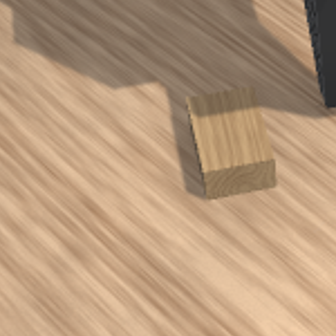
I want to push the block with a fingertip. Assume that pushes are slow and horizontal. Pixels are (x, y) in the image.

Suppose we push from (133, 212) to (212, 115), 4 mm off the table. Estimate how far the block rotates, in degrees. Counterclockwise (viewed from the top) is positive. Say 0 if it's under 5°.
-25
